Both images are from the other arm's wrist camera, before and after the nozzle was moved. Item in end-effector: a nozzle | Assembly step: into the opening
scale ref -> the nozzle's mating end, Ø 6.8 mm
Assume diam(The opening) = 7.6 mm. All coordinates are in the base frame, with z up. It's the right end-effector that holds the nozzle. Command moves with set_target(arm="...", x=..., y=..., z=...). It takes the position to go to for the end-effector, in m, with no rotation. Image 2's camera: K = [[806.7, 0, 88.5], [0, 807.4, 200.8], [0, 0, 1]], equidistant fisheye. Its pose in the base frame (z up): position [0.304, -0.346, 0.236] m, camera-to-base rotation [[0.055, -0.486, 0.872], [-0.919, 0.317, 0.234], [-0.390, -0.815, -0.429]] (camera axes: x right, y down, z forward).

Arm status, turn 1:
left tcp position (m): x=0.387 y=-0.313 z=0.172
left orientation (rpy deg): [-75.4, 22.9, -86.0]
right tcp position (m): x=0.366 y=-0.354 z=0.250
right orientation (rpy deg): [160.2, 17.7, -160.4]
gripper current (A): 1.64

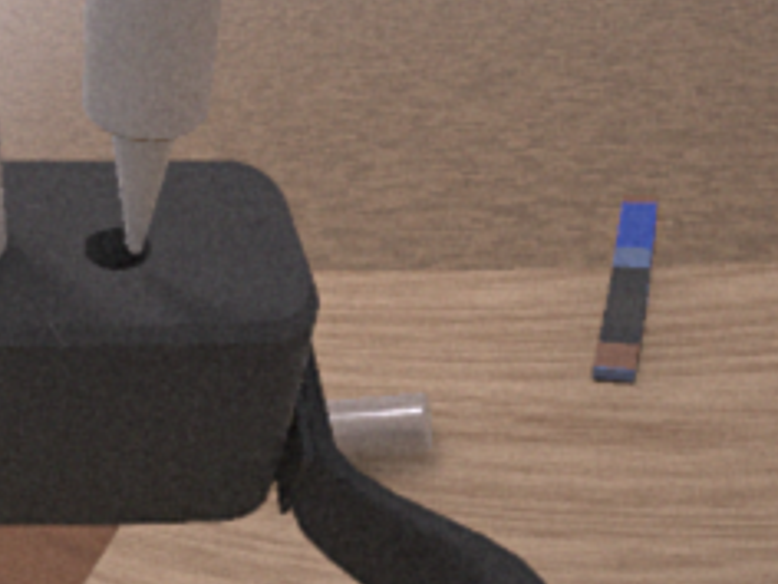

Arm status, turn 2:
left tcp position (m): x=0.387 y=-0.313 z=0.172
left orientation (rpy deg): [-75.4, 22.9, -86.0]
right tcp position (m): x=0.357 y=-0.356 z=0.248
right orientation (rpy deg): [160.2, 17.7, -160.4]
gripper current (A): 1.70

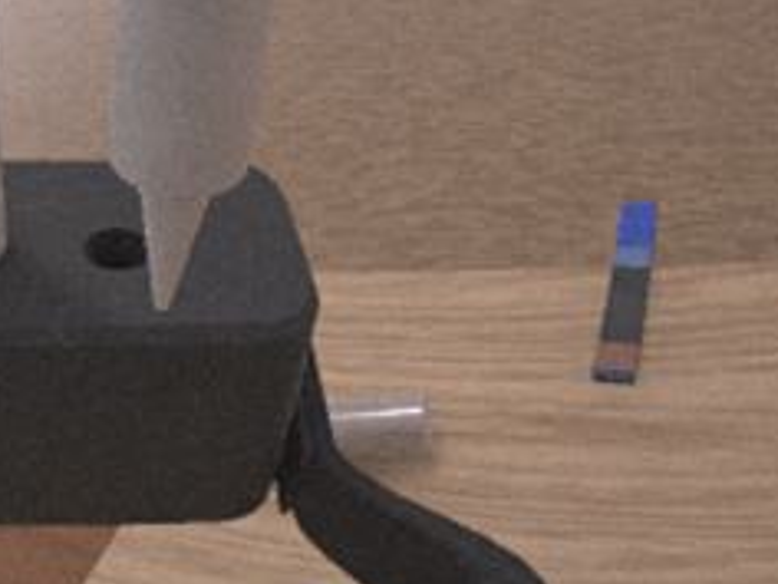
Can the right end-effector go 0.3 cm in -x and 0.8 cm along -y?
set_target(arm="right", x=0.354, y=-0.364, z=0.248)
